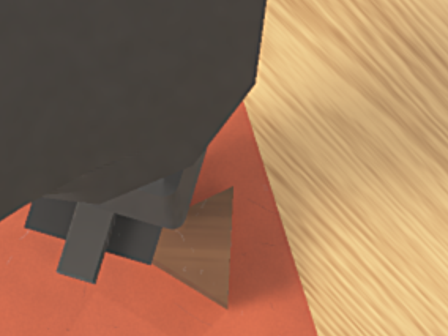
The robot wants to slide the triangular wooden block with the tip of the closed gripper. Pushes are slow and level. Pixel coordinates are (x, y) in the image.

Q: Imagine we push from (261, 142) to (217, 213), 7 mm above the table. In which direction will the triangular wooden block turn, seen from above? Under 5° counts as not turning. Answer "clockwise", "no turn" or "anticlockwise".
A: no turn
